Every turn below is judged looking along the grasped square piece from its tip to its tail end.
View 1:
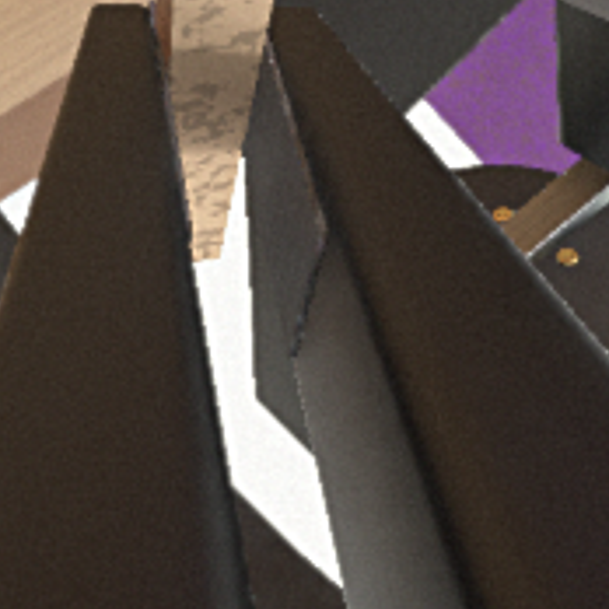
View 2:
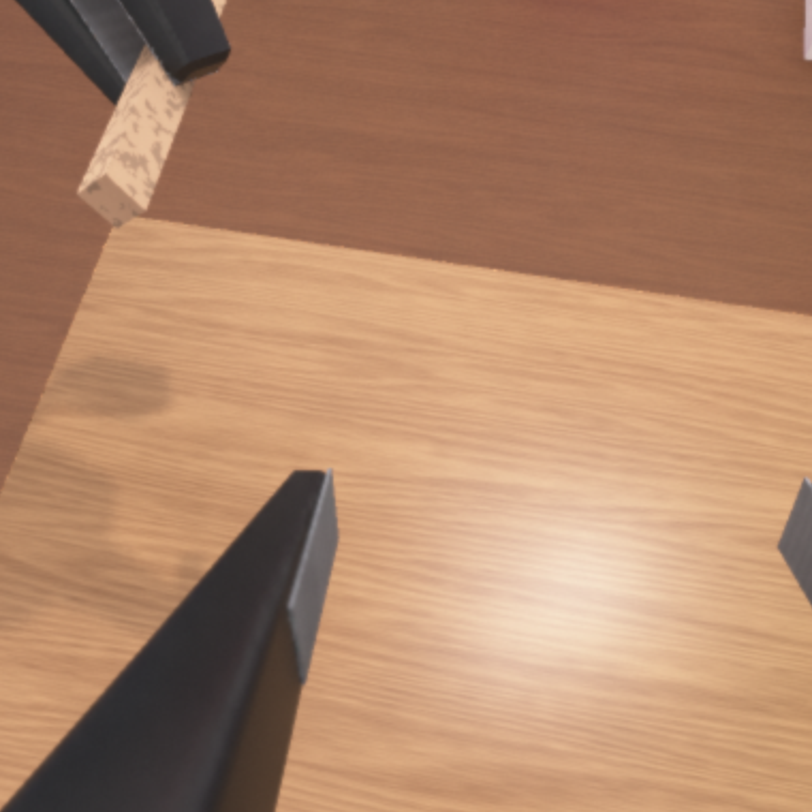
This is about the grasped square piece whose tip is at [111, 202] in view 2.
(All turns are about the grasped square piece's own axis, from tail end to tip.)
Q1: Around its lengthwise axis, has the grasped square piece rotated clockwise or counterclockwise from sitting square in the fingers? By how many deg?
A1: clockwise, 6 deg
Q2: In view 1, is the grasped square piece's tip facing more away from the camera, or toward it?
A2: away
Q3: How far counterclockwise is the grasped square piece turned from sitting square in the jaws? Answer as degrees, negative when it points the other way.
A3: -6
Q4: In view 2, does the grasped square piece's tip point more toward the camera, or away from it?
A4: toward
